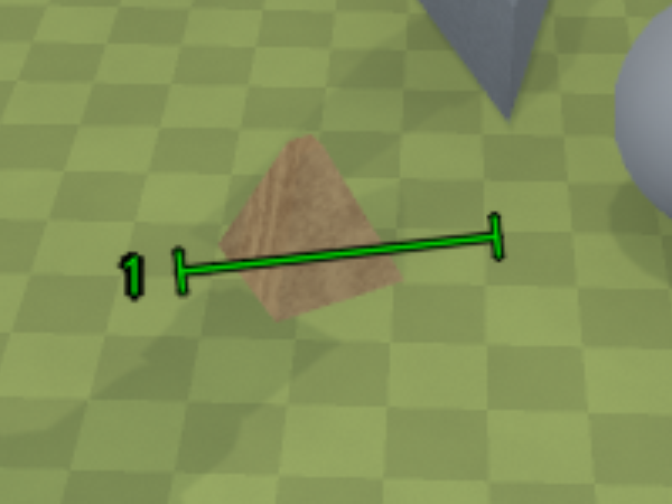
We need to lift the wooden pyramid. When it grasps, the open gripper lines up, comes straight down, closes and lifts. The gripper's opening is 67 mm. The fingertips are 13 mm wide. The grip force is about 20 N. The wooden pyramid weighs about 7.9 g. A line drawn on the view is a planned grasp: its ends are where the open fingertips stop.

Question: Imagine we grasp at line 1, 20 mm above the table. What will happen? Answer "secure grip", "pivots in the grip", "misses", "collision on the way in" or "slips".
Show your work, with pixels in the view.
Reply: Open fingertips: [180, 271] and [496, 236]
Way in: clear.
Between the pads: nothing. They close 8 mm to the side of it.
Answer: misses
